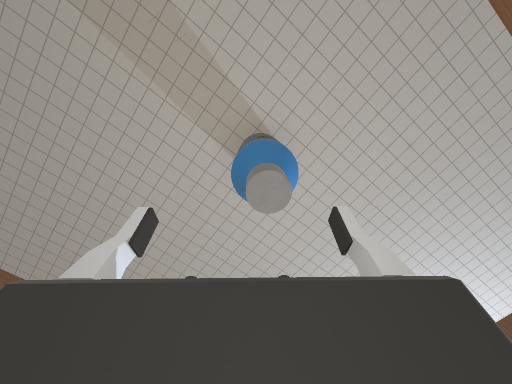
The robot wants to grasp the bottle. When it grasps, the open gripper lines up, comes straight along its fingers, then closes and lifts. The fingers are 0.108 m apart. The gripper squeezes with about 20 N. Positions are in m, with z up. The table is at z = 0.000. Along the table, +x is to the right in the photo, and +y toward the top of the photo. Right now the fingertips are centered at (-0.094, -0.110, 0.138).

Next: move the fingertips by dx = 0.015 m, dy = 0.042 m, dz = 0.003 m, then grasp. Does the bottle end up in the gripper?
No

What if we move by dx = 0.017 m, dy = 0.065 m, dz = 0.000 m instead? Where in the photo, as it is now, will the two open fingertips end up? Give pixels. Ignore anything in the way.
(168, 97) and (380, 98)

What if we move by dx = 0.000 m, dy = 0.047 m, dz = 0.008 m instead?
(131, 136) and (348, 137)

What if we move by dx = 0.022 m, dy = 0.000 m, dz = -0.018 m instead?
(200, 202) and (351, 201)

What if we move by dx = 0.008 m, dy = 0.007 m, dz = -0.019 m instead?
(178, 193) and (332, 192)
